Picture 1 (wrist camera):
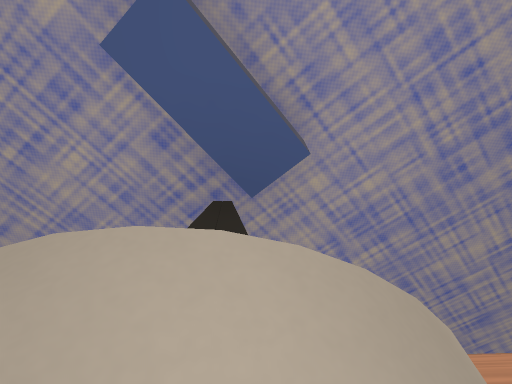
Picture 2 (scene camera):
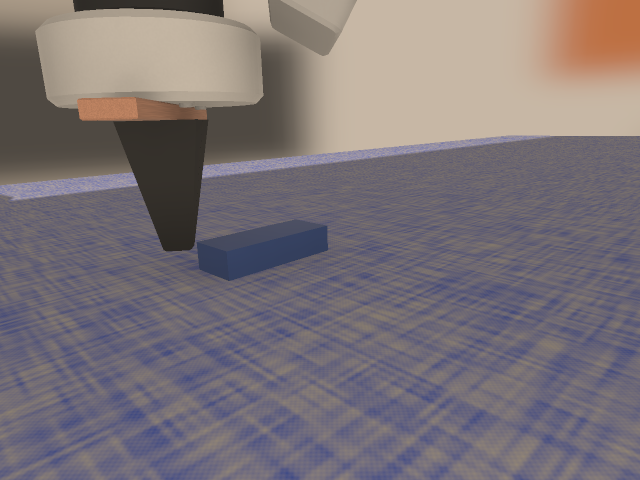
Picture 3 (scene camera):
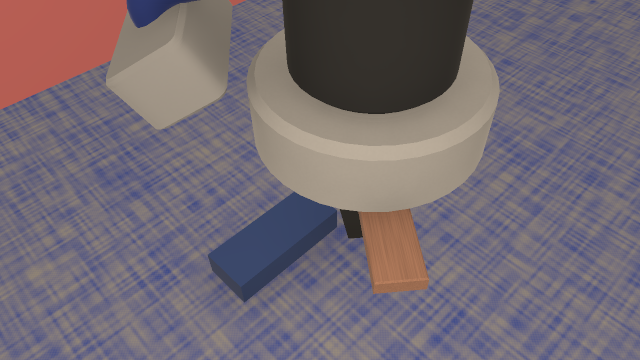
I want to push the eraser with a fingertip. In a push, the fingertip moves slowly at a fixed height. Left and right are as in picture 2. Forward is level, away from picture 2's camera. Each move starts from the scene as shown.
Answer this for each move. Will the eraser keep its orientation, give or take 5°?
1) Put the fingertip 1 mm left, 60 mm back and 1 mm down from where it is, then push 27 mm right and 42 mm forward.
Yes.
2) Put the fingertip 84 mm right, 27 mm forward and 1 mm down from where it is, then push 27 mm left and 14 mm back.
Yes.
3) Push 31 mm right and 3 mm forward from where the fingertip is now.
No.
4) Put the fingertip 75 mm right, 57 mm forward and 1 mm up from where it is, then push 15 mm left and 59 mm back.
No.
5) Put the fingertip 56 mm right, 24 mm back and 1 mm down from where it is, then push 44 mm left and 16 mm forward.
No.
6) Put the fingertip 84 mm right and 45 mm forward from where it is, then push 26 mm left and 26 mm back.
Yes.
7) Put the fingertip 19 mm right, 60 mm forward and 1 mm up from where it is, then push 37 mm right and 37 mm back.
No.
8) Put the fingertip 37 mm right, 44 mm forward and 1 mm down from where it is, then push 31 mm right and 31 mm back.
No.
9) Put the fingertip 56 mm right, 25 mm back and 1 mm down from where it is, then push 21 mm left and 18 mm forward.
No.
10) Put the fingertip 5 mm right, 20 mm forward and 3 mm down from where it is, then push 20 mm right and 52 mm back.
No.
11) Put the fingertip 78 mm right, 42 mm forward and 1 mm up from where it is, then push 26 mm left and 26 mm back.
Yes.
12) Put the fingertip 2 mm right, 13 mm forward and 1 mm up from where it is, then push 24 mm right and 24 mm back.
No.
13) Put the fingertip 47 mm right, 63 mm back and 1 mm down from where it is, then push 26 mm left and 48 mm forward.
No.
